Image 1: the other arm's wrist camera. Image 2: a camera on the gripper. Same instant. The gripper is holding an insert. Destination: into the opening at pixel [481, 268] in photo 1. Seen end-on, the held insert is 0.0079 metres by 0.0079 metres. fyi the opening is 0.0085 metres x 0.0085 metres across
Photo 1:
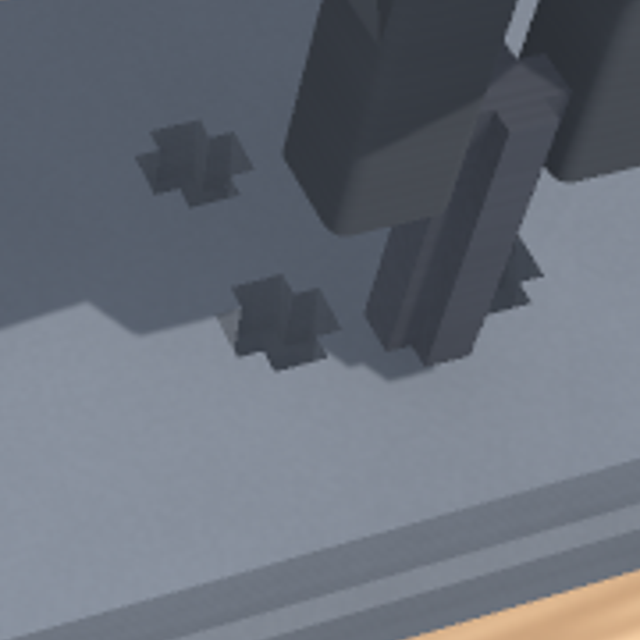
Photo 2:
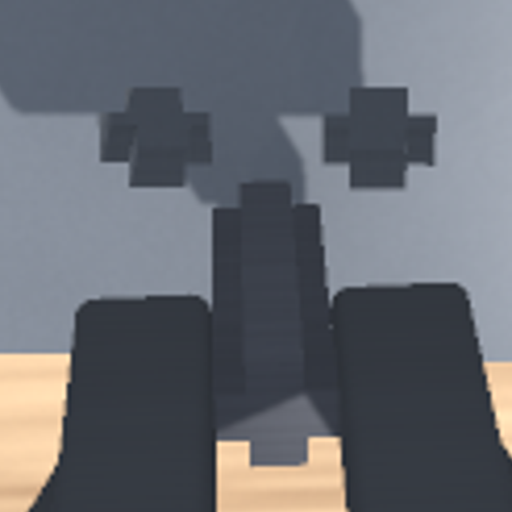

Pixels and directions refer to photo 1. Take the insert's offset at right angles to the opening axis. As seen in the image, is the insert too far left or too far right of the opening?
Too far left
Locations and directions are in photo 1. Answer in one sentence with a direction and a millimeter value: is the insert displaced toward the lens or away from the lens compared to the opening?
It is displaced 9.5 mm toward the lens.
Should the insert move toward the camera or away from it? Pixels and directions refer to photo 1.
away
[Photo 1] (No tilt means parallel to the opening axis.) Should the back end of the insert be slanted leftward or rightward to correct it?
It should be slanted leftward.
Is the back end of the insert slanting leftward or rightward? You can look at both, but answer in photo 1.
It slants rightward.
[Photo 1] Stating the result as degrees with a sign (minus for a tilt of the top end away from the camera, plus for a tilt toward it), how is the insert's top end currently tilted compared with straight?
-2°
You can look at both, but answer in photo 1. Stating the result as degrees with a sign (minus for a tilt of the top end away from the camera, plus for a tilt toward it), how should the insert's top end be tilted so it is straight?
+2°
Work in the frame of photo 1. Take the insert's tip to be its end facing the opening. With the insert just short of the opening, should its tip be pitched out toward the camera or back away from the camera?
Back away from the camera
